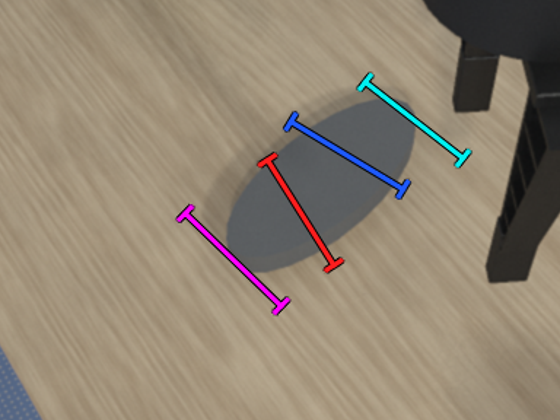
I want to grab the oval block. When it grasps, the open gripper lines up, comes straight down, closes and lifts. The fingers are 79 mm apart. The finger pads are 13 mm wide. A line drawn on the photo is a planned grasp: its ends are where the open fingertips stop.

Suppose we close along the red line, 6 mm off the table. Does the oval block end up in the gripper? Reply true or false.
true
